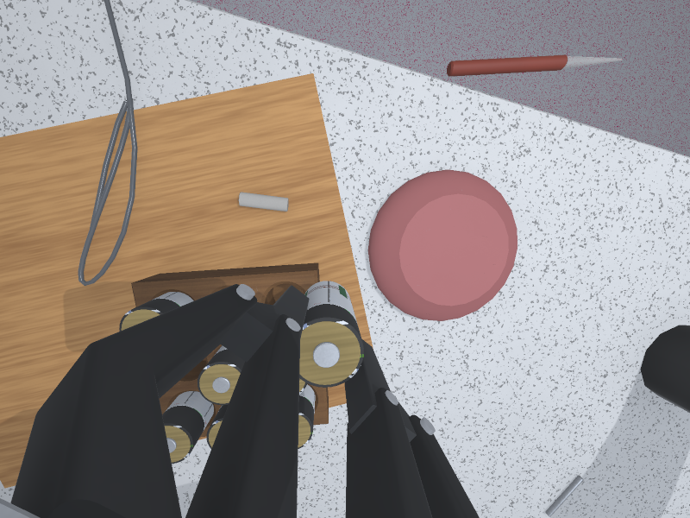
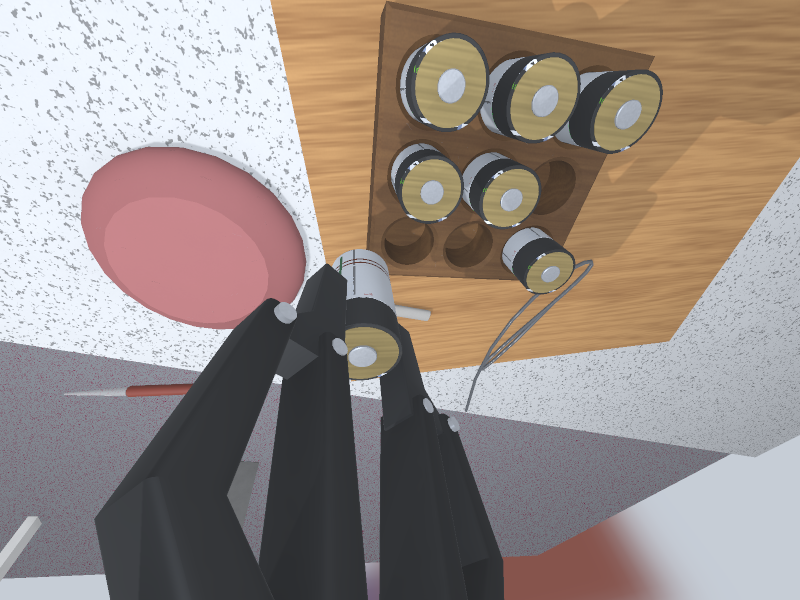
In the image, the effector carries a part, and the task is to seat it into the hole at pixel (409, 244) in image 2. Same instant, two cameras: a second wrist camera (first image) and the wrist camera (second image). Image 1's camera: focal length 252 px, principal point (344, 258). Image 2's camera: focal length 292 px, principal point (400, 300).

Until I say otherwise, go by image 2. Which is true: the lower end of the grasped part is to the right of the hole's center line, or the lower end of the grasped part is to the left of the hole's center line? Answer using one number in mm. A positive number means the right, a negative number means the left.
-26.6
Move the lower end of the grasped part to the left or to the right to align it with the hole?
right
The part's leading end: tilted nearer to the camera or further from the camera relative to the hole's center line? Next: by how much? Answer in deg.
0 degrees
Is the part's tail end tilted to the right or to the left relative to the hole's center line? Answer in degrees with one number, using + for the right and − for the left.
0
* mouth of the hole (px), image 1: (285, 305)
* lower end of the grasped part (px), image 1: (326, 304)
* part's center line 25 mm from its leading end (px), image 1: (326, 323)
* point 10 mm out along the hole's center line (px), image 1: (283, 310)
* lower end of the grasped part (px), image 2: (360, 274)
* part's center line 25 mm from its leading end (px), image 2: (361, 307)
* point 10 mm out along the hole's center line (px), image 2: (413, 253)
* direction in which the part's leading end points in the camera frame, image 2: [-0.13, -0.59, 0.80]
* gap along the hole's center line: 22.1 mm
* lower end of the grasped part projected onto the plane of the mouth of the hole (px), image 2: (359, 252)
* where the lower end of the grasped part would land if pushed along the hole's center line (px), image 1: (326, 292)
